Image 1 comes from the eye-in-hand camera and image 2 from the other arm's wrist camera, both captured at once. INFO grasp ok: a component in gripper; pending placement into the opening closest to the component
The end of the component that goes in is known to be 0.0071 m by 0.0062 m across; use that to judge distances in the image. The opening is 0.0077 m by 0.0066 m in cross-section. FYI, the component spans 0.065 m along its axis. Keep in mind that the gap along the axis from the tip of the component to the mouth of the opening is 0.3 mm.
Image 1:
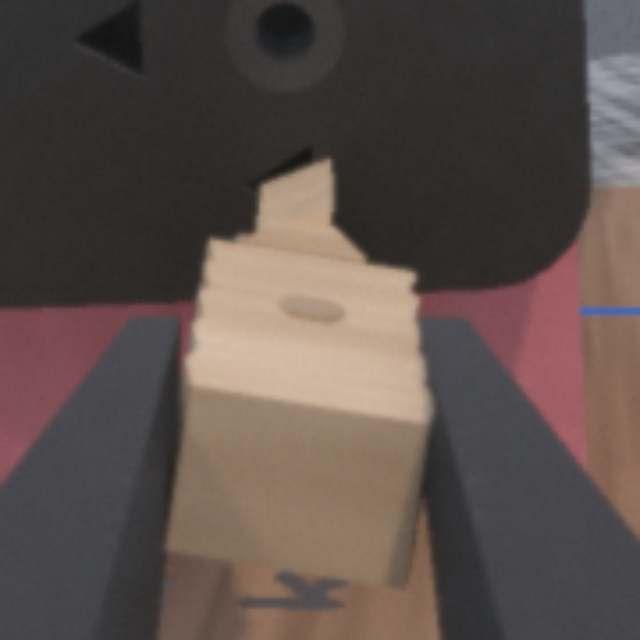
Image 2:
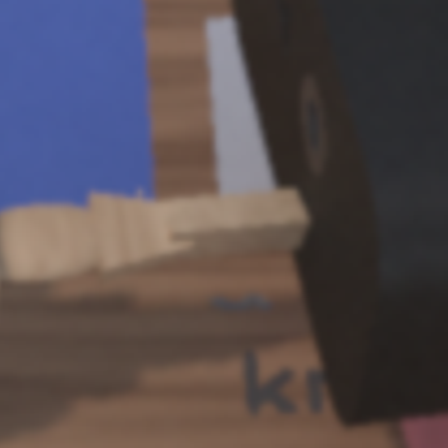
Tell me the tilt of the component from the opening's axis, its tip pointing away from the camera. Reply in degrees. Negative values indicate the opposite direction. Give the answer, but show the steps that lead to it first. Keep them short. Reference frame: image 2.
If it were straight, the component would be seen about 79° from end-on
It's seen about 77° from end-on
Its tail end leans 79 - 77 = 2° toward the camera, so its tip points away from the camera
So: +2

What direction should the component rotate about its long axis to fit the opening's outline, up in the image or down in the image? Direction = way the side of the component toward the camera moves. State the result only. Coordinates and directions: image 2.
up

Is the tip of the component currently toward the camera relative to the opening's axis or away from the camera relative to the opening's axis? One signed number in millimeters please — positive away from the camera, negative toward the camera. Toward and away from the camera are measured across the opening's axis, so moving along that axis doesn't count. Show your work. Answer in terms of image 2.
Image 2: tip at [301, 219], opening at [302, 208]
Image 1: tip at [304, 191], opening at [290, 186]
Let g be the gap along the axis, d the offset away from image 2's camera, and s the offset downward in image 2
s ≈ 1.3 mm
In image 2 it looks 0.2 mm out along the axis: 0.98 g + 0.2 d = 0.2
In image 1 it looks 0.4 mm out along the axis: 0.3 g + 0.79 d + 0.53 s = 0.4
Solving: g = 0.3 mm, d = -0.5 mm
So: -0.5
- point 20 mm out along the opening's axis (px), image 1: [289, 258]
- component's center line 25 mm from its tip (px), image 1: [302, 272]
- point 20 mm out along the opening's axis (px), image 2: [136, 228]
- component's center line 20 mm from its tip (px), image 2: [136, 234]
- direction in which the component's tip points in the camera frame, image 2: [0.99, -0.10, 0.13]
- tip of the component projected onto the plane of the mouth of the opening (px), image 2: [303, 218]
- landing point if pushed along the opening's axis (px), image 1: [304, 190]
